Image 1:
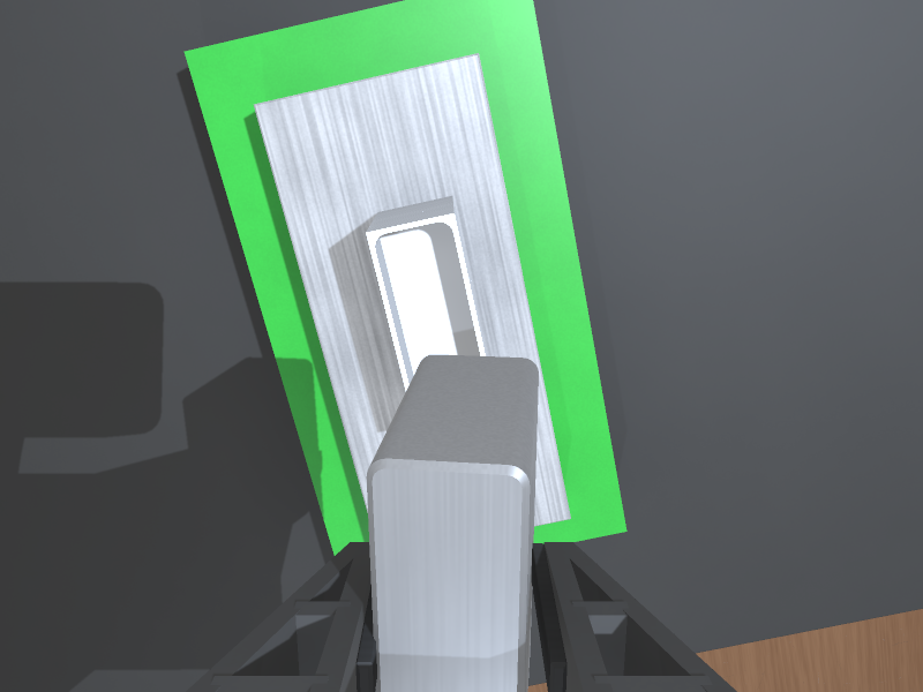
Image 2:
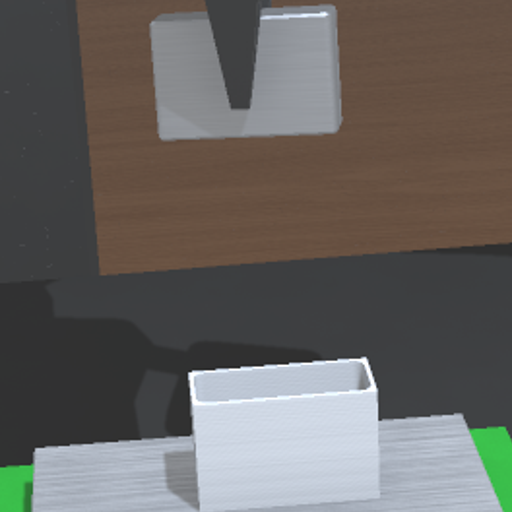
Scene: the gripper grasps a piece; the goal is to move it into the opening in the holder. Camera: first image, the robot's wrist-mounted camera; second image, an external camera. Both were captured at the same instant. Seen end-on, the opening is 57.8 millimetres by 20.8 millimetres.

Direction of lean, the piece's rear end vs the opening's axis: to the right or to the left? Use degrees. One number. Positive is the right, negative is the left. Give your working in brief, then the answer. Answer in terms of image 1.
Leading end at [477, 514]
30 mm back along its center line: [454, 634]
If it were straight, that would be at [487, 628]
The difference has a component of 32.8 px to the left
At about 7.8 px/mm, that's 32.8 / 7.8 = 4.2 mm
Its rear end leans asin(4.2 / 30) = 8° that way, so its leading end points to the right
Final answer: -8
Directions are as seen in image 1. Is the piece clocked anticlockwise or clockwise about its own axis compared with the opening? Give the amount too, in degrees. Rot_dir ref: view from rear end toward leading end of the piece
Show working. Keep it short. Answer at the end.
Across its leading end, its midline runs from [427, 511] to [529, 517]
Matched to the opening, that would run from [428, 520] to [528, 507]
So it's rolled about 12° clockwise
Final answer: clockwise, 12 degrees
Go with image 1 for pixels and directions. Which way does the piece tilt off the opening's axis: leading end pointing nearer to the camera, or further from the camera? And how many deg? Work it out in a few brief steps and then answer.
Leading end at [477, 514]
30 mm back along its center line: [454, 634]
If it were straight, that would be at [487, 628]
The difference has a component of 6.7 px further from the camera
At about 6.68 px/mm, that's 6.7 / 6.68 = 1.0 mm
Its rear end leans asin(1.0 / 30) = 2° that way, so its leading end points nearer to the camera
Final answer: nearer, 2 degrees
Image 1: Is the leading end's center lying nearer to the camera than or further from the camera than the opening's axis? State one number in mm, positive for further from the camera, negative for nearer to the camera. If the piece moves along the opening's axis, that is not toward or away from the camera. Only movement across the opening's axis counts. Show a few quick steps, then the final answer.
Image 1: leading end at [477, 514], opening at [435, 332]
Image 2: leading end at [250, 131], opening at [281, 381]
Let g be the gap along the axis, d the offset away from image 1's camera, and s the offset to the right in image 1
s ≈ 7.4 mm
In image 1 it looks 29.4 mm out along the axis: 0.27 g + 0.96 d - 0.06 s = 29.4
In image 2 it looks 77.1 mm out along the axis: 0.88 g + 0.05 d - 0.47 s = 77.1
Solving: g = 91.3 mm, d = 5.4 mm
Final answer: 5.4
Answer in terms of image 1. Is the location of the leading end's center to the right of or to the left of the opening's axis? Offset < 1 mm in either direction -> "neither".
right
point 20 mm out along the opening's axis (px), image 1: [435, 354]
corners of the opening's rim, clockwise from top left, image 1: [372, 236], [450, 219], [495, 422], [422, 437]
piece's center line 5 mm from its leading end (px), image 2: [249, 115]
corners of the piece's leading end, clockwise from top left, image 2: [170, 129], [339, 122], [335, 133], [160, 140]
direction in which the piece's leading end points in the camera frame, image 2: [0.08, 0.97, 0.24]
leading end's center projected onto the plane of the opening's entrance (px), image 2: [263, 392]
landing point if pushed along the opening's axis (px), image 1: [463, 350]
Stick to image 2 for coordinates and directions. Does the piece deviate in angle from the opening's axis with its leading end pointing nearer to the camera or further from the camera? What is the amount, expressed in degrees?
nearer, 8 degrees
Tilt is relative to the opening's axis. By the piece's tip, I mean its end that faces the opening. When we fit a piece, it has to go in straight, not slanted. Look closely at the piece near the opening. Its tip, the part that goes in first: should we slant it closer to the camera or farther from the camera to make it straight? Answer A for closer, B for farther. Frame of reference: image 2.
B
